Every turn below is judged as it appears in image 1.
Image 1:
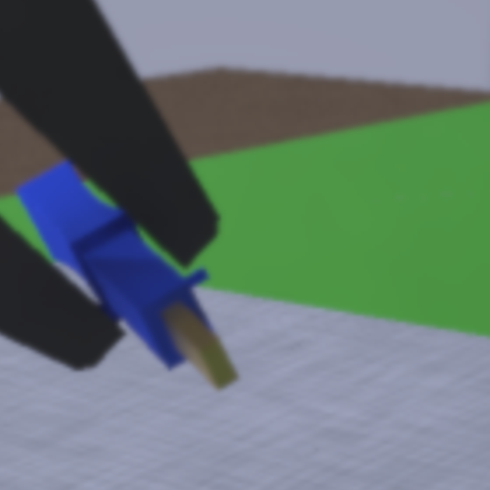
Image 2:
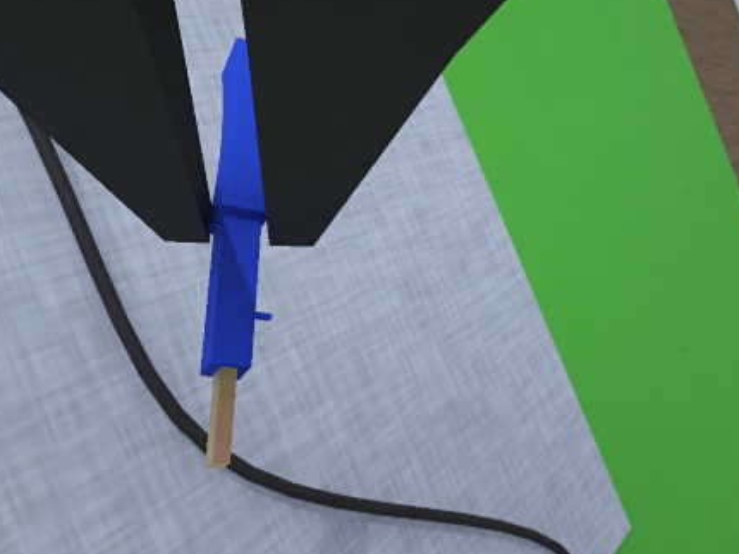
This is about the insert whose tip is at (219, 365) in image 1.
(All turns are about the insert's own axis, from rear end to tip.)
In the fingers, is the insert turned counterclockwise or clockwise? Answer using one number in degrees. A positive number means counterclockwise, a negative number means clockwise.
-18
